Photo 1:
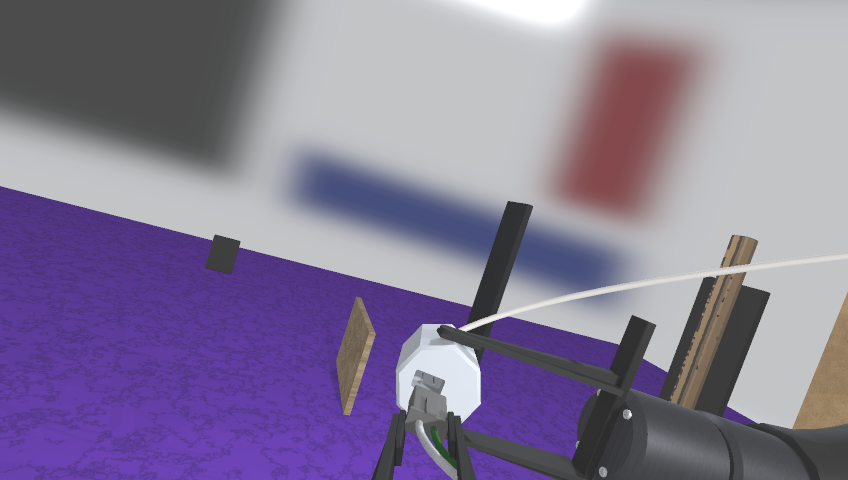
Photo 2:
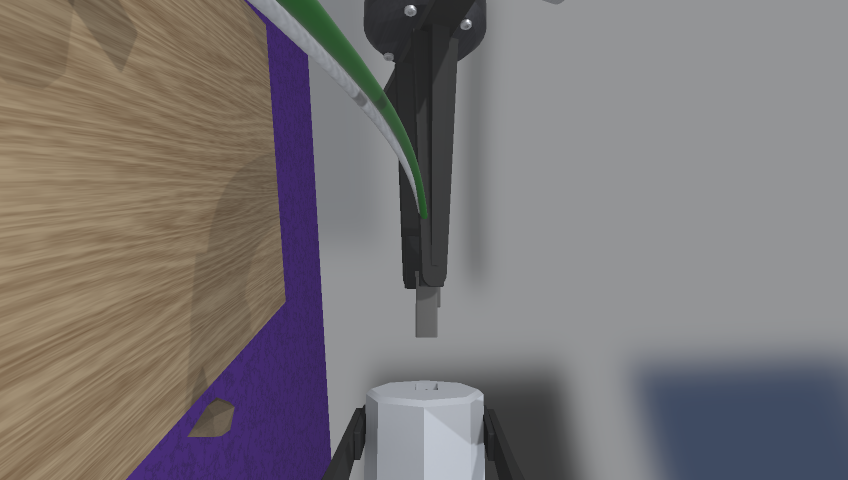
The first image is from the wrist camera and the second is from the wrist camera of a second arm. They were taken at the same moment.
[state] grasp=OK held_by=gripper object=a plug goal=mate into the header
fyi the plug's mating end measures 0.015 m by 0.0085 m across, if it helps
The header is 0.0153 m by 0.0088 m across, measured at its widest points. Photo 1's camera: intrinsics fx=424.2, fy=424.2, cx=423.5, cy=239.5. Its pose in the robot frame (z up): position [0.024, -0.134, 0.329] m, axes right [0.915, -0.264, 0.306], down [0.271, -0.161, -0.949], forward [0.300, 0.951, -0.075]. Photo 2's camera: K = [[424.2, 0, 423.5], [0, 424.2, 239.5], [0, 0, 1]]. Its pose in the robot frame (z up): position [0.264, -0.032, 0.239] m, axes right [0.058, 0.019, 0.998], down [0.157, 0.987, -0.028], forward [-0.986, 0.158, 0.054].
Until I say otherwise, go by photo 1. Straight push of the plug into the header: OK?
Yes. It's lined up and straight, so guide it straight in.

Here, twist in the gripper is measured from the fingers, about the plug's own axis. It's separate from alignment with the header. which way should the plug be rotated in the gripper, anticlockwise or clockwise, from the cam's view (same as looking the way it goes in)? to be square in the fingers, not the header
anticlockwise

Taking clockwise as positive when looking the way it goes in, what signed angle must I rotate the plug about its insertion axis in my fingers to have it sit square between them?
-20°

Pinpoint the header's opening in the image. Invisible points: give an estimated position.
(427, 383)

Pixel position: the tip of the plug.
(427, 399)

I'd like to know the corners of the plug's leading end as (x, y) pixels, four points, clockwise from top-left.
(415, 384), (446, 396), (439, 414), (408, 401)

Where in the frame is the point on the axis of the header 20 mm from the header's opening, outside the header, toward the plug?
(427, 399)

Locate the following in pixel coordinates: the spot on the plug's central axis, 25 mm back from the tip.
(426, 425)

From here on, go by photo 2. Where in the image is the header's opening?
(426, 386)

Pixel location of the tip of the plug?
(426, 336)

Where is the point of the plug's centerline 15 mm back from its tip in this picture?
(426, 299)

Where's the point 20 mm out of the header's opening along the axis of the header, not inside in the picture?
(426, 335)

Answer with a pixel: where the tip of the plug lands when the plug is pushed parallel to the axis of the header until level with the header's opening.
(426, 386)

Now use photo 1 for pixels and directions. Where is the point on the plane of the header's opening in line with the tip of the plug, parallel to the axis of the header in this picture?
(428, 383)
